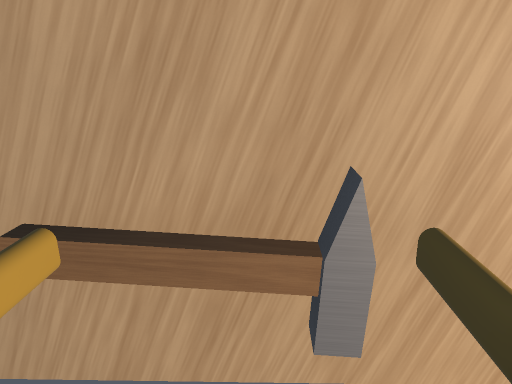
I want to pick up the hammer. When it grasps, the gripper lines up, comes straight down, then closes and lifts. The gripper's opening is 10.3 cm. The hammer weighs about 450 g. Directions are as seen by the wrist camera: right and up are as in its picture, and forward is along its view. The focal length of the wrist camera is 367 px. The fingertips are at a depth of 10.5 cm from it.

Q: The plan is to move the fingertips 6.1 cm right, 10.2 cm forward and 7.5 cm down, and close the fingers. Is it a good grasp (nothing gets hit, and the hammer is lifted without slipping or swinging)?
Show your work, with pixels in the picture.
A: Open fingertips: [261, 353] and [445, 355]
Their height above the table: 1.9 cm
Way in: clear.
The fingers overlap it by 0.7 cm from their tips.
They only catch its edge, so the first finger pushes it aside.
Answer: No.
